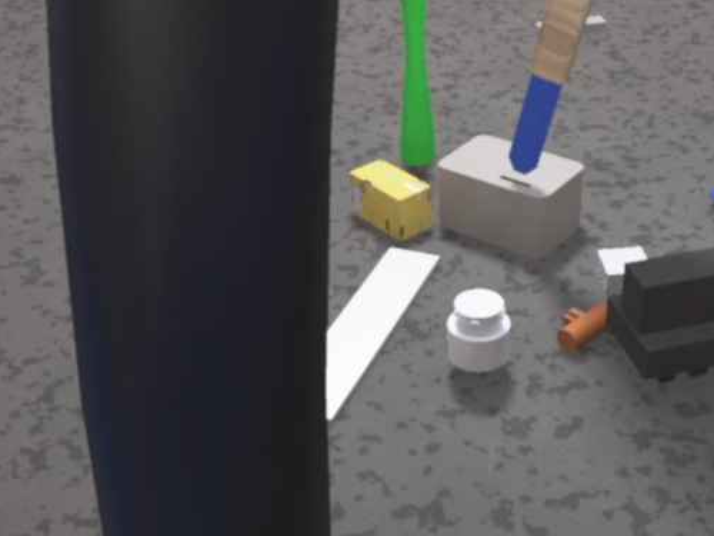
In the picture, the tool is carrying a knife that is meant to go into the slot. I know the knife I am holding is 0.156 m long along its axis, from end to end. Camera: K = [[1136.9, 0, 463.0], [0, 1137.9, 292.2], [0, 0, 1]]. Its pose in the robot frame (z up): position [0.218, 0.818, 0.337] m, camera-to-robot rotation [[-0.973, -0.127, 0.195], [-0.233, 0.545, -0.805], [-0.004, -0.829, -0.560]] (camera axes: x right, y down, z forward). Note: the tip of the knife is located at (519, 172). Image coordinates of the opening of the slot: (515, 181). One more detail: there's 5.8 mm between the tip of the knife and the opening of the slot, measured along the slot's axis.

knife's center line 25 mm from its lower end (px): (529, 138)
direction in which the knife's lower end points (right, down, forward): [-0.21, 0.75, 0.62]
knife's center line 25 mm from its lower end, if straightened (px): (520, 135)
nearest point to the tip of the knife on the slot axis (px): (515, 172)
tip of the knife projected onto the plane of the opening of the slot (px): (519, 181)
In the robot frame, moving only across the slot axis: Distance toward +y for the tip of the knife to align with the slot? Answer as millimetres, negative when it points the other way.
1
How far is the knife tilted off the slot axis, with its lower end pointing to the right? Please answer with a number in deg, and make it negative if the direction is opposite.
-13
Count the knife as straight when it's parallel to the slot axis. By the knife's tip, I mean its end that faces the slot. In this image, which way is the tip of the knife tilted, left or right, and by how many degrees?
Left, 13 degrees
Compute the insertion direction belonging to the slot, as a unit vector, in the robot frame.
[0.00, 0.00, -1.00]
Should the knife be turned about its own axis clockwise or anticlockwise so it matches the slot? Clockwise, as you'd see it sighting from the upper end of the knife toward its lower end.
clockwise
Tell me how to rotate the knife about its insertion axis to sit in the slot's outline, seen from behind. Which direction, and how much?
Clockwise, 11 degrees
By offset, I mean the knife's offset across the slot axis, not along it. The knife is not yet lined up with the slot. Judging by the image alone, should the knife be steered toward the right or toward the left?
Toward the left
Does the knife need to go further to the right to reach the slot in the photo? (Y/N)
N
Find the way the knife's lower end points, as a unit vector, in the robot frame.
[0.23, -0.04, -0.97]
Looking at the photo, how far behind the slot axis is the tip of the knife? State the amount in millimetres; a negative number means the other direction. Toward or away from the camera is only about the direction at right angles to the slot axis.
0
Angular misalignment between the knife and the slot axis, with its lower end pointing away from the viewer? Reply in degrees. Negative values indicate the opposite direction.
5
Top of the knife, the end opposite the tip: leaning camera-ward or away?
Camera-ward
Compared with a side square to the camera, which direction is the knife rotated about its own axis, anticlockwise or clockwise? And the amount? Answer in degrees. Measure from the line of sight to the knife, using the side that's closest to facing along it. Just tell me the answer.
12 degrees clockwise
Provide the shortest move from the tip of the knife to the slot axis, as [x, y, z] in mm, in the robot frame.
[2.3, 0.6, 0.0]
